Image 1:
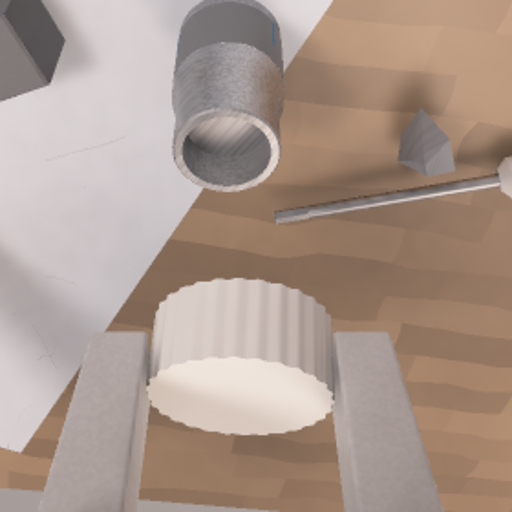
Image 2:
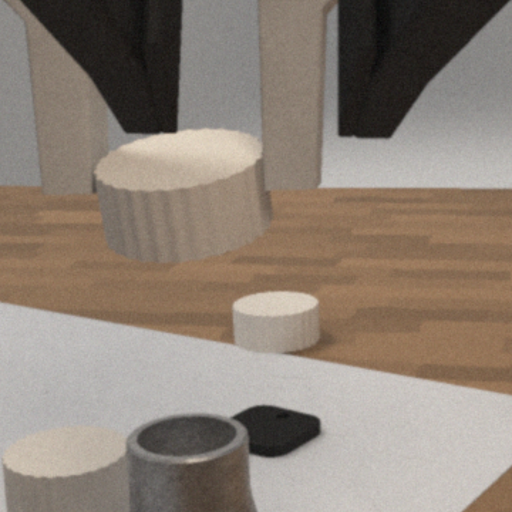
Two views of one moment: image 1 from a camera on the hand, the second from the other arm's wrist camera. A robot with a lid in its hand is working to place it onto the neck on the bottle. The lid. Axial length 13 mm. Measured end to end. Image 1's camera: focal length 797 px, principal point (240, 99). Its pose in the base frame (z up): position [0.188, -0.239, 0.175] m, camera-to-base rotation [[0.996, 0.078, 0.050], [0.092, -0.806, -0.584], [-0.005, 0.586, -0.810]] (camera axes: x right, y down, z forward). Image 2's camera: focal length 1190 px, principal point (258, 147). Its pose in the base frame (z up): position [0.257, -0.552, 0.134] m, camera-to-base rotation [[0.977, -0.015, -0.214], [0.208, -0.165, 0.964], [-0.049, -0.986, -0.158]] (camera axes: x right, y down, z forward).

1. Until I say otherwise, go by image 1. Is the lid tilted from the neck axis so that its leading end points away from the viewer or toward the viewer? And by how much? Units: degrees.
11° toward

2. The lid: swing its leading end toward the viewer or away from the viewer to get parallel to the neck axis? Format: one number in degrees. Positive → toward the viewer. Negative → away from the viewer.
-11

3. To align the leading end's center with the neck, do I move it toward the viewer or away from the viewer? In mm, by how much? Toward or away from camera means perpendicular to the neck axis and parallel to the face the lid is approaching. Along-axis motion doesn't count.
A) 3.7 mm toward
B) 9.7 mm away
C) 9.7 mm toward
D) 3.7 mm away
A

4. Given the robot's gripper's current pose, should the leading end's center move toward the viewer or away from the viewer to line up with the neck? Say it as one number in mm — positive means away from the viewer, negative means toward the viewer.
-3.7

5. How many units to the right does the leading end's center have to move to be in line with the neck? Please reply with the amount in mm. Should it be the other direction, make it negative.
-3.7

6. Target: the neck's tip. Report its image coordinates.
(226, 152)

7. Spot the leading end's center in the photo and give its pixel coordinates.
(243, 324)

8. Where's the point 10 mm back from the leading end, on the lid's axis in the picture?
(240, 380)

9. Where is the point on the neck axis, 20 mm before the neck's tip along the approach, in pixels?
(224, 219)

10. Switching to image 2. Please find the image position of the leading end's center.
(189, 226)

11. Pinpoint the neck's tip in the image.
(186, 435)

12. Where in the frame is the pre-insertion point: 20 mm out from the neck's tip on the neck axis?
(180, 333)

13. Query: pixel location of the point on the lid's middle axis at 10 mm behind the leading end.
(181, 174)

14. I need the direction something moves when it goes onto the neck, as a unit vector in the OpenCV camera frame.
[0.05, 0.99, 0.16]

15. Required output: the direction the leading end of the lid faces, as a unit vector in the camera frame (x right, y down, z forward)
[0.12, 0.93, 0.34]

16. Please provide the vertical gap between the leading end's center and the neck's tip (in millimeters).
41.3

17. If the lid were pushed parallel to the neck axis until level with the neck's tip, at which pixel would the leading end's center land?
(202, 443)

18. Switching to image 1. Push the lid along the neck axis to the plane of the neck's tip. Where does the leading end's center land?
(244, 166)
